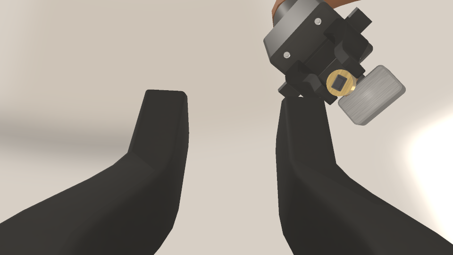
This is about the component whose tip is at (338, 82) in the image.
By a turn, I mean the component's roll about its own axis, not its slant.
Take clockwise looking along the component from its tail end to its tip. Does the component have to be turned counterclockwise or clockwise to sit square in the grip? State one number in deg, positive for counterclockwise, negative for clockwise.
+18
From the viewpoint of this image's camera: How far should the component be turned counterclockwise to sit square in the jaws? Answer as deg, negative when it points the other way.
-18
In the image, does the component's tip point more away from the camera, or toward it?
toward
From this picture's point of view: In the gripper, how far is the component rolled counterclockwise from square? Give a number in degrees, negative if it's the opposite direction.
+18
